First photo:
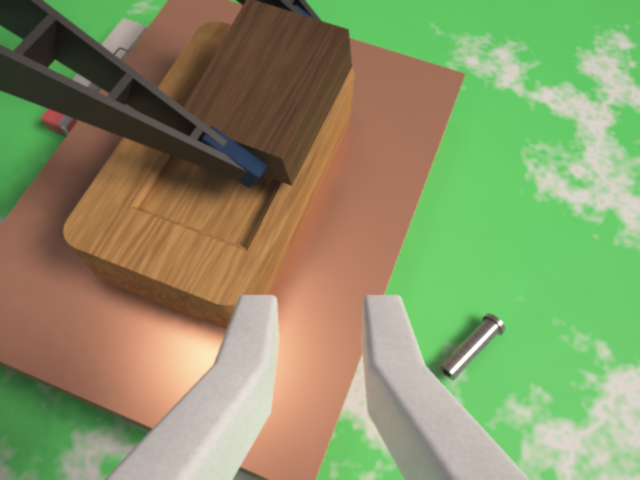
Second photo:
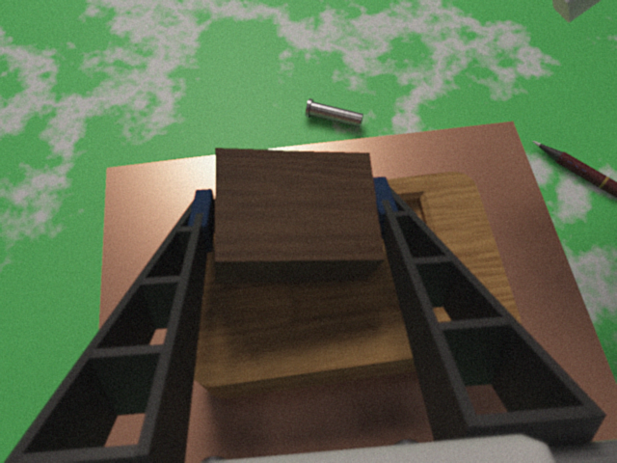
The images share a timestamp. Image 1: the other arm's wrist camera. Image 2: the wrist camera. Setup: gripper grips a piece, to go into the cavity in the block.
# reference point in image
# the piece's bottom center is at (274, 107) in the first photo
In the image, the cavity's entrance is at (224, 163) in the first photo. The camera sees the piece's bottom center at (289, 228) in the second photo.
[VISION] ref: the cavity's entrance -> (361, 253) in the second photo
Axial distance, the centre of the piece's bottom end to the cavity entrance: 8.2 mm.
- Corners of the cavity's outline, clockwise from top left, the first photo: (207, 93), (305, 126), (244, 244), (136, 204)
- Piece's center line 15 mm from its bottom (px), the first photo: (267, 85)
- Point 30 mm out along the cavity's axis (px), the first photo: (213, 112)
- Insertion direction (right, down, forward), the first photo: [-0.02, 0.45, 0.89]
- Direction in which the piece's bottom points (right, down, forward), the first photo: [0.10, 0.32, 0.94]
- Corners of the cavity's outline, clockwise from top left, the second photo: (281, 212), (421, 195), (448, 296), (294, 317)
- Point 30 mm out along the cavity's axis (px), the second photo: (369, 216)
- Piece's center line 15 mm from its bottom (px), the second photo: (295, 211)
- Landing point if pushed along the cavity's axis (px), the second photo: (290, 238)
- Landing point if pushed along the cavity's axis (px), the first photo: (275, 121)
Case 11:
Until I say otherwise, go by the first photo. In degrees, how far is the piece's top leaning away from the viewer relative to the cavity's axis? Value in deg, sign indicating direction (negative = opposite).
-6.3
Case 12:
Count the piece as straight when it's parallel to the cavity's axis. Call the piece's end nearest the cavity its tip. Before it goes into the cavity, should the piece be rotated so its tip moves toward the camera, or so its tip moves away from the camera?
It should be rotated so its tip moves toward the camera.
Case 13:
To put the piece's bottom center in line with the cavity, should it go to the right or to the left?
Left
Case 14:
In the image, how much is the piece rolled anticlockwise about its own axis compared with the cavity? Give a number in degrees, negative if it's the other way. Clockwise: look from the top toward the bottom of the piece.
-3.3
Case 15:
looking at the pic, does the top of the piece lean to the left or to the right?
left
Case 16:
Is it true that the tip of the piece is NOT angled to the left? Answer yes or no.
yes
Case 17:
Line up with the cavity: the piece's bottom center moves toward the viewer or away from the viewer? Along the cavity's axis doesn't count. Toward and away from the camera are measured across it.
Toward
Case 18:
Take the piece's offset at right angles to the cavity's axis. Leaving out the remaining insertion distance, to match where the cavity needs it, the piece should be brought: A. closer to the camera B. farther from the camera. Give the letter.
A
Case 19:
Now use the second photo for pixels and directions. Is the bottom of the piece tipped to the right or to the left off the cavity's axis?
Left
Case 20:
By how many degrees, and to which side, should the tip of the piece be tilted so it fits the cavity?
10.4° to the right
